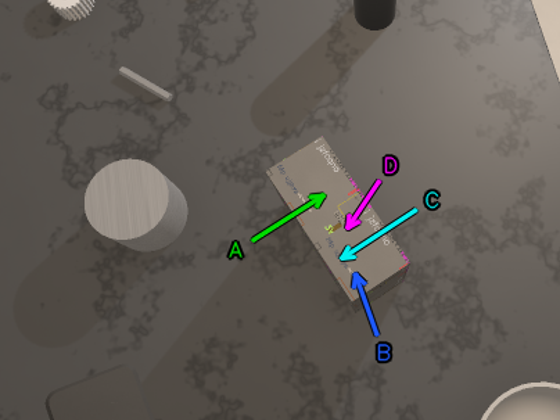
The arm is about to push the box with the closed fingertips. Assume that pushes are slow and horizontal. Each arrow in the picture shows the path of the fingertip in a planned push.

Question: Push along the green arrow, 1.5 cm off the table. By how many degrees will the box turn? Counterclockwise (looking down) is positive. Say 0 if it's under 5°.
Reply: -36
